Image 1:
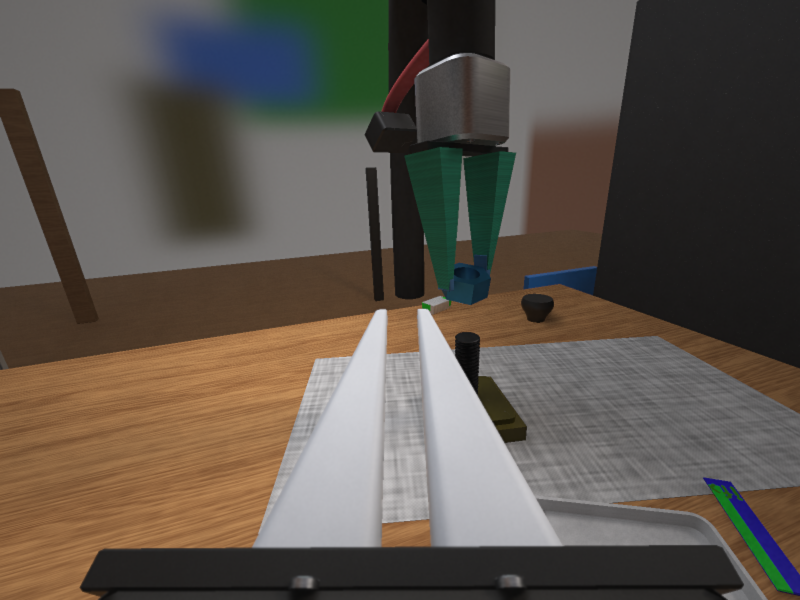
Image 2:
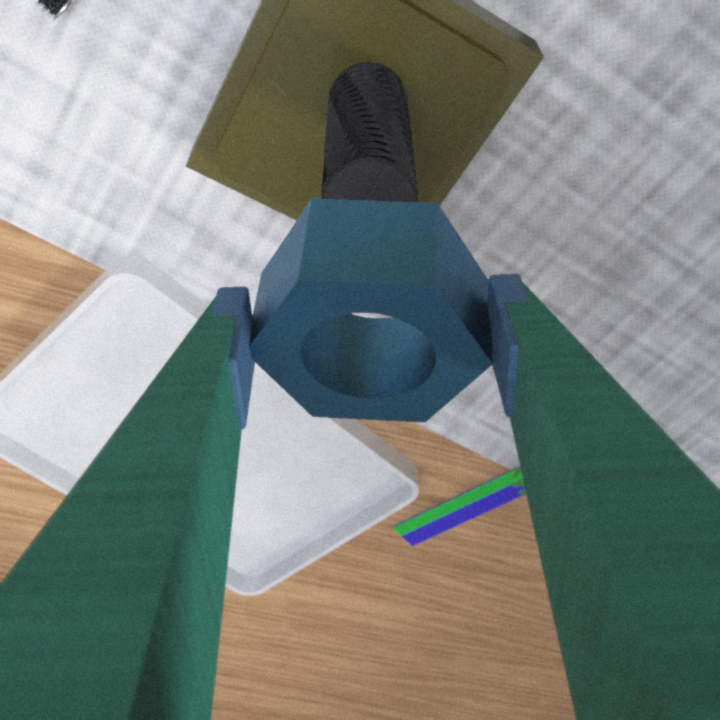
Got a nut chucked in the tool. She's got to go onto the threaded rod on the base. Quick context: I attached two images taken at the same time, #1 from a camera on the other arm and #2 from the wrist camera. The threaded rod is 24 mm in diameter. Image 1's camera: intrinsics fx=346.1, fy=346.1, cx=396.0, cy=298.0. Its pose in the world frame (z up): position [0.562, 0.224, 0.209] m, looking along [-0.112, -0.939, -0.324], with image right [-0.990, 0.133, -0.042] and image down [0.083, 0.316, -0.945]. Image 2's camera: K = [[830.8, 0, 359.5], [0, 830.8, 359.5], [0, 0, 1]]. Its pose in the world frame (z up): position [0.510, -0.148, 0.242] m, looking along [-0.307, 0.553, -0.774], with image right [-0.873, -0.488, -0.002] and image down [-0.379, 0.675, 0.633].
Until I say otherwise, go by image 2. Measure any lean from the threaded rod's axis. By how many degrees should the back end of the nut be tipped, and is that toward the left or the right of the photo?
4°, toward the right.
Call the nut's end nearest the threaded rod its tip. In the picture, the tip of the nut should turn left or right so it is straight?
left
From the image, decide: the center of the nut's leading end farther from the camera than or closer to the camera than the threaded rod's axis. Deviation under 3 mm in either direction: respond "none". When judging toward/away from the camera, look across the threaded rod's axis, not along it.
Closer
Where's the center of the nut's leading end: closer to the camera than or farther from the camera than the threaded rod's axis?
Closer
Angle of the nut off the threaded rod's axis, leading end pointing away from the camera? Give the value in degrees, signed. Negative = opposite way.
-12
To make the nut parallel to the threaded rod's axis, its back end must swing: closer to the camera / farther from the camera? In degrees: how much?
12° closer
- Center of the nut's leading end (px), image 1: (463, 292)
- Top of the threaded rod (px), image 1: (467, 336)
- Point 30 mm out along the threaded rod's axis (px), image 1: (468, 307)
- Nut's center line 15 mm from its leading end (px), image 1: (465, 278)
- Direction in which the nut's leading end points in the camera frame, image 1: [-0.03, 0.86, 0.52]
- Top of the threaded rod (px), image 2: (369, 203)
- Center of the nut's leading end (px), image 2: (374, 276)
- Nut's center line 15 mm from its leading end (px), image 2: (369, 335)
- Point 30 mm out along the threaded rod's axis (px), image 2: (370, 273)
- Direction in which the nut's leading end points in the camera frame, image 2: [0.07, -0.78, 0.62]
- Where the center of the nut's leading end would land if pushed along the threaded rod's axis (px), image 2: (372, 176)
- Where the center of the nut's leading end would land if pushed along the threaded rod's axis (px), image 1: (462, 334)
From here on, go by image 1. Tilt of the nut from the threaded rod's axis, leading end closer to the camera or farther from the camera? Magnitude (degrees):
11° farther
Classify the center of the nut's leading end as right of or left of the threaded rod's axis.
Left
